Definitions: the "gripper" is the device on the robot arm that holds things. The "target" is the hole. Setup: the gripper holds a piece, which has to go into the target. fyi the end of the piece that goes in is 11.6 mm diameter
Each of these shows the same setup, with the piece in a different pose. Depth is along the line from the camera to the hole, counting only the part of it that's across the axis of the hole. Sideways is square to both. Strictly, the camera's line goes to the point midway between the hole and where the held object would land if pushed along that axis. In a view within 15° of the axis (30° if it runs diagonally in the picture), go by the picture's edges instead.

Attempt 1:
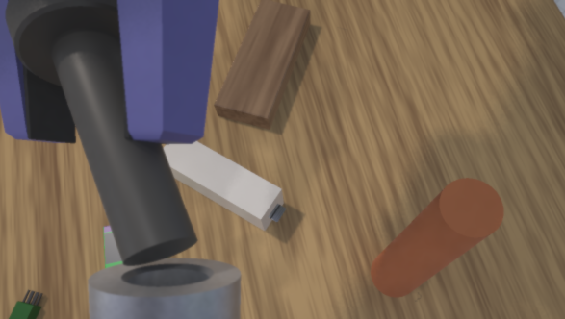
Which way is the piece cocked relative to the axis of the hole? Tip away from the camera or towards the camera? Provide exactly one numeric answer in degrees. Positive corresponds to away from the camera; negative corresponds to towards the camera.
-25
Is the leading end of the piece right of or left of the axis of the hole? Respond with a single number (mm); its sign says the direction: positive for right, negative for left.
-1.1
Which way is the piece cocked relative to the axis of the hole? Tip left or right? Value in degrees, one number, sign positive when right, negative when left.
17
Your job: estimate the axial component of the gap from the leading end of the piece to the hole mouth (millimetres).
3.1

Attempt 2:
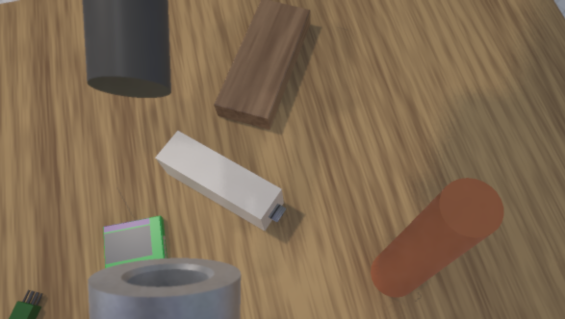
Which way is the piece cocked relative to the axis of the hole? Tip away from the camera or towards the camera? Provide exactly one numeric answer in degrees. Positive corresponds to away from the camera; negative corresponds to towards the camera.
-4
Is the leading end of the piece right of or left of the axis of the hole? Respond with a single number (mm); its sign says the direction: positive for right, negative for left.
-5.1
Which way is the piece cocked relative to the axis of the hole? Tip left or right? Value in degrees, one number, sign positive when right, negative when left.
1
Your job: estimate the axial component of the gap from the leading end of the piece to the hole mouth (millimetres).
28.3

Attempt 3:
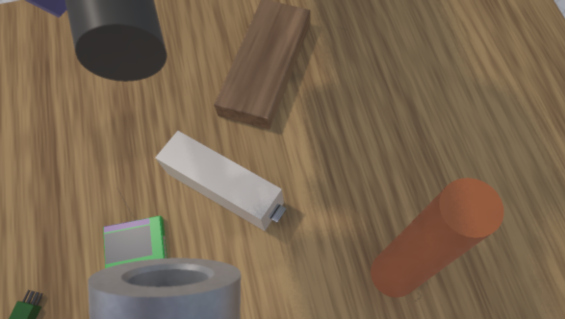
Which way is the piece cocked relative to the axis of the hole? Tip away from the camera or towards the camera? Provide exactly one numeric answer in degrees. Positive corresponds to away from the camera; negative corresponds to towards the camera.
-24
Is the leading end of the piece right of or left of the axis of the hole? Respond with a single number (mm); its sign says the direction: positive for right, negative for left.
-5.7
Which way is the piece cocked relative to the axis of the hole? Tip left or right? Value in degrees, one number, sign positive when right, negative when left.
10
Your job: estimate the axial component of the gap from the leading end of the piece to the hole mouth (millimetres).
31.8

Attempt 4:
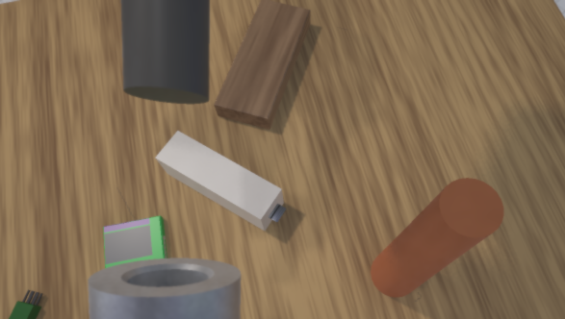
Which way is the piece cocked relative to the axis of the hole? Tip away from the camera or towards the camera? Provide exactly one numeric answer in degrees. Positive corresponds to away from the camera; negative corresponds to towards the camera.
0
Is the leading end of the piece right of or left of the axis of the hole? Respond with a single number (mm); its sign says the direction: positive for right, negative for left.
0.0
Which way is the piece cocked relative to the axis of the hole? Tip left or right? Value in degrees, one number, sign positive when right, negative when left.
0
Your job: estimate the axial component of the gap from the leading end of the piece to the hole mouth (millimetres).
26.8
